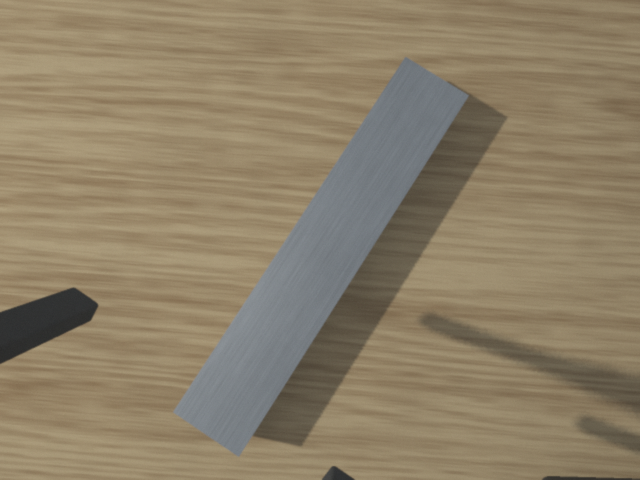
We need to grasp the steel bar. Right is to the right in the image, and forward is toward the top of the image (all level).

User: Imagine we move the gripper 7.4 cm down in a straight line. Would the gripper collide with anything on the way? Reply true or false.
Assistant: false
